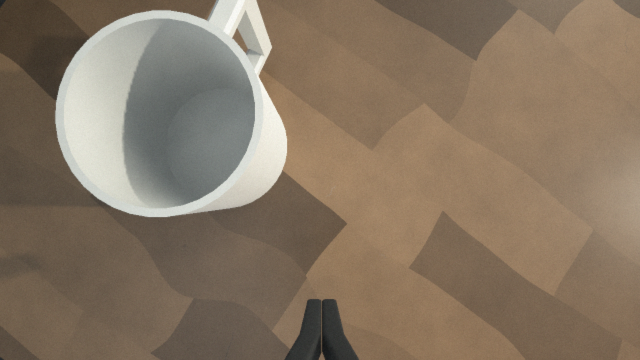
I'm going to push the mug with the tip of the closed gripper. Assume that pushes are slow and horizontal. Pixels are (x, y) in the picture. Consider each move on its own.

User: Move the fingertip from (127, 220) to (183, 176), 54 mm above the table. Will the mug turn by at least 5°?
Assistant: Yes

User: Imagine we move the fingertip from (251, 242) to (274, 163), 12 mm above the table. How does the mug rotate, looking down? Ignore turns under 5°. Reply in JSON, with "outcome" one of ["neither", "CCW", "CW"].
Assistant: {"outcome": "CCW"}
